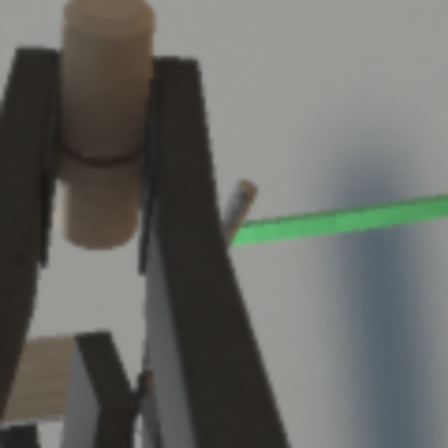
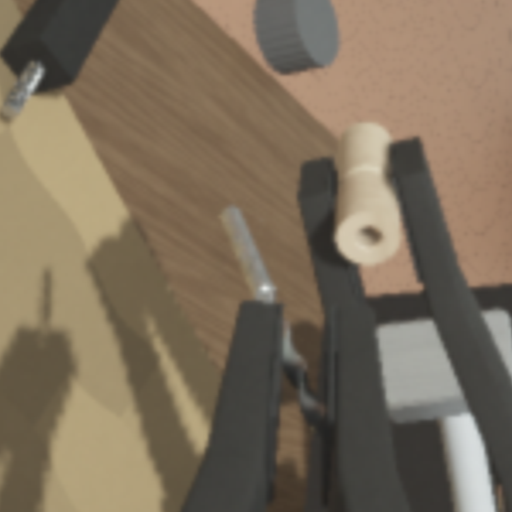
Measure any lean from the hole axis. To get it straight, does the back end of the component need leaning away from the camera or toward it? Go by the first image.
Away from the camera

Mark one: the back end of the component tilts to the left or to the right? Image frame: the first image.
left

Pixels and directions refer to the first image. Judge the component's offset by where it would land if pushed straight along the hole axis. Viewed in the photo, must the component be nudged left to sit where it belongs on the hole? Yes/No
Yes

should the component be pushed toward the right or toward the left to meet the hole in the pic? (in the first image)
toward the left

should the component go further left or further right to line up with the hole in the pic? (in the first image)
further left

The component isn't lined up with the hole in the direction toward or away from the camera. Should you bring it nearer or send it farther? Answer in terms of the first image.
Nearer

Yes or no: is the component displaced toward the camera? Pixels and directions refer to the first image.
No
